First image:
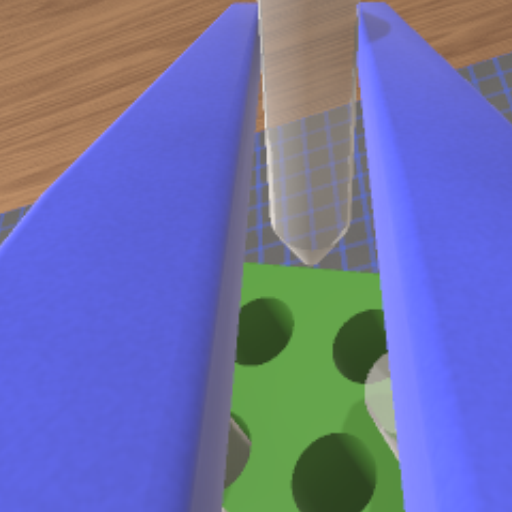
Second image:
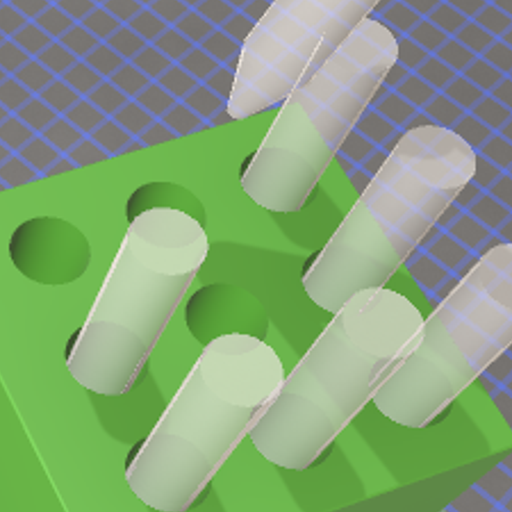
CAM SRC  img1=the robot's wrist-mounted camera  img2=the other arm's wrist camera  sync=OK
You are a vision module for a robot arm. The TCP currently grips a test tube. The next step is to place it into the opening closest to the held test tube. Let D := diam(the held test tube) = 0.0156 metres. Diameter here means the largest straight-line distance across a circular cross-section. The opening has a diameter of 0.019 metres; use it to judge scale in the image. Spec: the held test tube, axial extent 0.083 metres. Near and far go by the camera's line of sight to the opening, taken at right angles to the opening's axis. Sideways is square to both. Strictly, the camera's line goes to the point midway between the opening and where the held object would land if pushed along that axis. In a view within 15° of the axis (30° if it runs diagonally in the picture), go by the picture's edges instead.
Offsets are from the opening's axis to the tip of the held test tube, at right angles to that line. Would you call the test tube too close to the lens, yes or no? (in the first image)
Yes
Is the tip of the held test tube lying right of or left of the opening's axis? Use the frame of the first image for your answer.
left
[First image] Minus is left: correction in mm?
1.8 mm
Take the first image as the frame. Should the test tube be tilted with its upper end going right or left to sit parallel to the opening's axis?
left
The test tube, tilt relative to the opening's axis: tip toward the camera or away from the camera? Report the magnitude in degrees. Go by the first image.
away, 12 degrees
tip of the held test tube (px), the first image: [310, 257]
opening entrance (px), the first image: [370, 345]
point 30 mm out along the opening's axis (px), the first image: [328, 270]
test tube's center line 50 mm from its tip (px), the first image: [309, 85]
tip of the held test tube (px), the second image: [235, 113]
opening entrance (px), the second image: [166, 214]
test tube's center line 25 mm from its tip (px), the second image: [312, 17]
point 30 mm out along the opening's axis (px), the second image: [207, 132]
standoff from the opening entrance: 39.9 mm
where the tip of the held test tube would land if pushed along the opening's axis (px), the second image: [176, 225]
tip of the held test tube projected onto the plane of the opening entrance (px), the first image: [370, 360]
